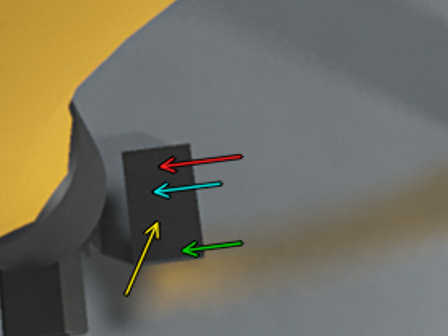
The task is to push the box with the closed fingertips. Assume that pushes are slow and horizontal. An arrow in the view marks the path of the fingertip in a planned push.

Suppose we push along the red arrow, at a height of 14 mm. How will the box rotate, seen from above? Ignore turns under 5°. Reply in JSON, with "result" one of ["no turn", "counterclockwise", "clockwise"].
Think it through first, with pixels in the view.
The push goes from [240, 156] to [161, 166].
In the view, it goes mostly left.
The center of mass is at [163, 205].
The push's line passes above the center of mass.
Pushing left, above the center of mass, turns it counterclockwise.
Answer: {"result": "counterclockwise"}
